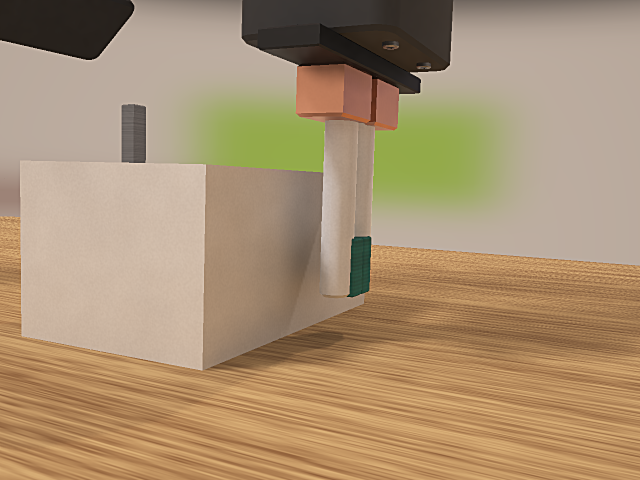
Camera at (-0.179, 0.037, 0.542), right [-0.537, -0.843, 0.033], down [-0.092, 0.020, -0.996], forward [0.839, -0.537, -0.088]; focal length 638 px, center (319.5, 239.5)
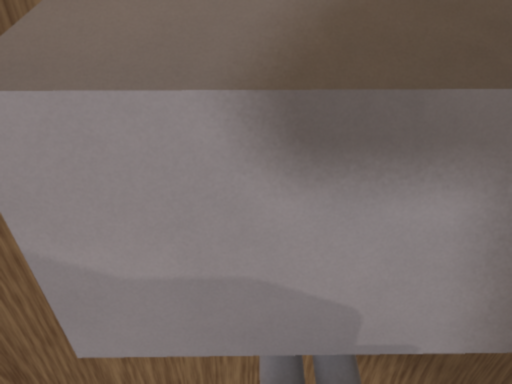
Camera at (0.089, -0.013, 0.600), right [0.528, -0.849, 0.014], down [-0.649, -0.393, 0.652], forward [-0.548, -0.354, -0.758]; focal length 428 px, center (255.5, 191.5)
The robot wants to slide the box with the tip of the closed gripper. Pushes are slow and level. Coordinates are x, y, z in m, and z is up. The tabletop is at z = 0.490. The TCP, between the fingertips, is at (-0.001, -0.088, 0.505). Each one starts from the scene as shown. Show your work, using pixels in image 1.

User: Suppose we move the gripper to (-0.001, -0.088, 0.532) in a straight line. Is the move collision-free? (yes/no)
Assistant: Path of the gripper's tip: (344, 292) to (347, 215)
Height above the table: 0.015 m to 0.042 m
Nothing is in the way.
Answer: yes

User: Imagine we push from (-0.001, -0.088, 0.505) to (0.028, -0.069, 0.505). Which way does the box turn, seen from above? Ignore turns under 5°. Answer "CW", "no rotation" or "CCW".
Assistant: Center of mass: (220, 244)
Path: (344, 292) to (258, 282)
Looking along the push, its line passes 0.001 m left of the center of mass.
That leaves almost no lever to turn it.
Answer: no rotation

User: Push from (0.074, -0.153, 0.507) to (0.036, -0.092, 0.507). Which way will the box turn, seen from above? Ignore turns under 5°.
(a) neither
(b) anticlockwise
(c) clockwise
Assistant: Center of mass: (220, 244)
Path: (366, 256) to (299, 272)
Looking along the push, its line passes 0.023 m left of the center of mass.
Pushing on the left turns it clockwise.
Answer: c

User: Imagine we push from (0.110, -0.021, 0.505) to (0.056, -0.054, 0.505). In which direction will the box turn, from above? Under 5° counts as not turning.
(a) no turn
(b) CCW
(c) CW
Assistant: Center of mass: (220, 244)
Path: (73, 262) to (191, 275)
The line of the push goes through the center of mass.
That leaves almost no lever to turn it.
Answer: a

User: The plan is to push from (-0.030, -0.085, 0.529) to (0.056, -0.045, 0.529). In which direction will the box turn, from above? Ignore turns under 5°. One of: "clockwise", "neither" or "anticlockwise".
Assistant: Center of mass: (220, 244)
Path: (396, 229) to (169, 213)
Looking along the push, its line passes 0.009 m left of the center of mass.
Pushing on the left turns it clockwise.
Answer: clockwise

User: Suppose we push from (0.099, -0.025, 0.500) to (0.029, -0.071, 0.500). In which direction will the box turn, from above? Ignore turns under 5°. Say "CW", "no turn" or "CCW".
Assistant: Center of mass: (220, 244)
Path: (87, 276) to (261, 295)
The line of the push goes through the center of mass.
That leaves almost no lever to turn it.
Answer: no turn

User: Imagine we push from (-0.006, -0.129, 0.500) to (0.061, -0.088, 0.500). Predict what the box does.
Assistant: Center of mass: (220, 244)
Path: (442, 299) to (263, 280)
Looking along the push, its line passes 0.032 m right of the center of mass.
Pushing on the right turns it counterclockwise.
Answer: It slides, and turns counterclockwise by about 25° (seen from above).

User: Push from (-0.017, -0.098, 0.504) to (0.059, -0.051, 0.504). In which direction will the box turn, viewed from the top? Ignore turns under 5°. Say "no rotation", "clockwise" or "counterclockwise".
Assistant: Center of mass: (220, 244)
Path: (398, 300) to (181, 276)
The line of the push goes through the center of mass.
That leaves almost no lever to turn it.
Answer: no rotation
